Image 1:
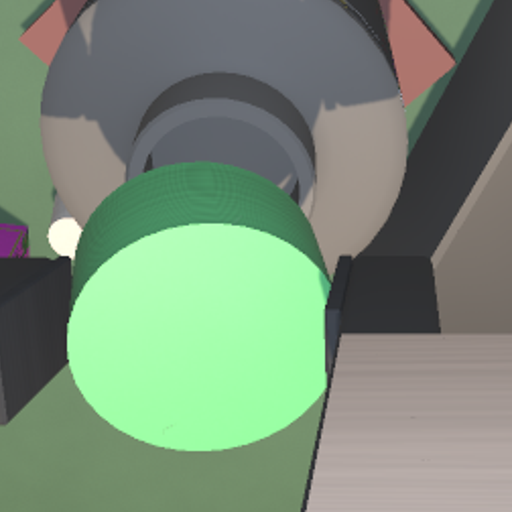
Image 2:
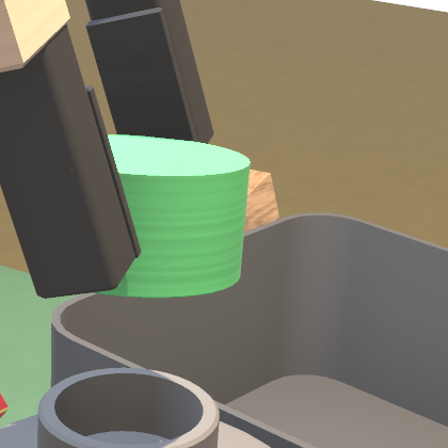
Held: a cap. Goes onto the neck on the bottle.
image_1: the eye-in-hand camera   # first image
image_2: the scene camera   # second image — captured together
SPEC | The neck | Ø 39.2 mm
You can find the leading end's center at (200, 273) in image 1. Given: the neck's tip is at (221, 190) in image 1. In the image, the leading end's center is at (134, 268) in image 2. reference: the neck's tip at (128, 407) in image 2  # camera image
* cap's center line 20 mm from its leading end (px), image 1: (208, 333)
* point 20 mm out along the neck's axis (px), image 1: (214, 236)
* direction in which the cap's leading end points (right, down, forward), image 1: [-0.24, -0.53, 0.81]
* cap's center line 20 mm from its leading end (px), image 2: (140, 171)
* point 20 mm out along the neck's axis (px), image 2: (132, 323)
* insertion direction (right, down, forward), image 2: [-0.04, 0.89, 0.46]
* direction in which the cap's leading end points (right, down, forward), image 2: [-0.06, 0.94, 0.33]
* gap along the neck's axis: 33 mm
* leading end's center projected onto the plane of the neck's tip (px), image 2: (128, 410)
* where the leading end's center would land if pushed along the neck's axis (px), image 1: (214, 192)
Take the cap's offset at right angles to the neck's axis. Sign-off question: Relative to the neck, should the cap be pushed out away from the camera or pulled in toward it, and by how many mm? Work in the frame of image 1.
In toward the camera, 1 mm
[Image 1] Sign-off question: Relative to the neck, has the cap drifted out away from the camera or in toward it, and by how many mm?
Out away from the camera, 1 mm
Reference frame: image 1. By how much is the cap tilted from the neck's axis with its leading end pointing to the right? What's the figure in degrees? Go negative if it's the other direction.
-8
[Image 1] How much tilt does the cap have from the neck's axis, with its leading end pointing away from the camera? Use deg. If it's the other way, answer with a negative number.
3
